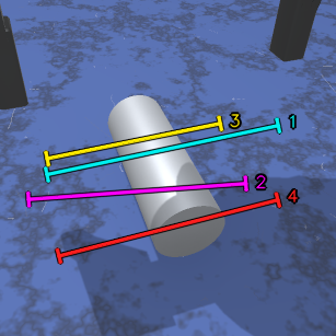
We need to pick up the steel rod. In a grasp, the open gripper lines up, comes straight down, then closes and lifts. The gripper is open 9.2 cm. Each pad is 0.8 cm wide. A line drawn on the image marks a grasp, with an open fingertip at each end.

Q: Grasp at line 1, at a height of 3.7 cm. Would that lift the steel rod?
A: No.
